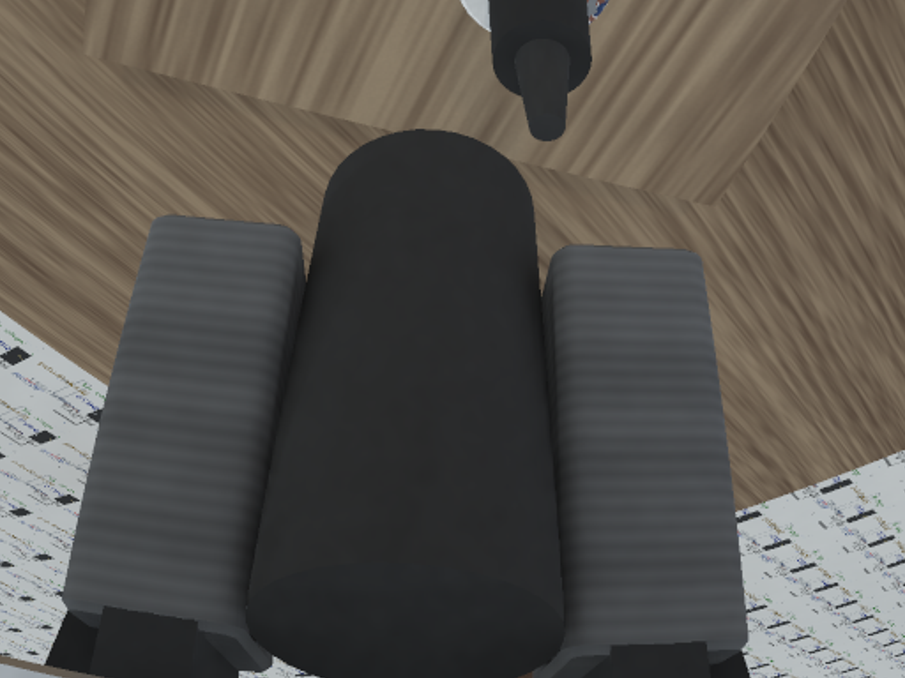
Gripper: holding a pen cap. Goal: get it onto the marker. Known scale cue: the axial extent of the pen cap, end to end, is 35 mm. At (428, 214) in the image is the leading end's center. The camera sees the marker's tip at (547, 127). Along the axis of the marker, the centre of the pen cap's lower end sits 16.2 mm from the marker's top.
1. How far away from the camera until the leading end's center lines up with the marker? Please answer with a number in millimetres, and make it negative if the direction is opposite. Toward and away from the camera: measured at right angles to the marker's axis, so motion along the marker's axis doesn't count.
5.1

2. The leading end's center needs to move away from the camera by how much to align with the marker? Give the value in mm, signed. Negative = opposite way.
5.1

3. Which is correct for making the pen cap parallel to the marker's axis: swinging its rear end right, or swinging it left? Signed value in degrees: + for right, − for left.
-1

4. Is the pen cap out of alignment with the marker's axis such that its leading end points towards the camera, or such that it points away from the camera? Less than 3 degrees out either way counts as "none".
Away

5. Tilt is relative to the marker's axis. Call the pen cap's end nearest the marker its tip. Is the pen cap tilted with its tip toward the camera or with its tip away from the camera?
It's tilted 7° with its tip away from the camera.
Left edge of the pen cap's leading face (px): (324, 214)
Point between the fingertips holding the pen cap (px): (423, 291)
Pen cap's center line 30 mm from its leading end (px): (408, 552)
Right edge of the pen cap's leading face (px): (533, 213)
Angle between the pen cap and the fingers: 14 degrees
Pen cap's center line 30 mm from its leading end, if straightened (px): (407, 580)
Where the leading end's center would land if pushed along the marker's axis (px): (437, 86)
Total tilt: 7 degrees
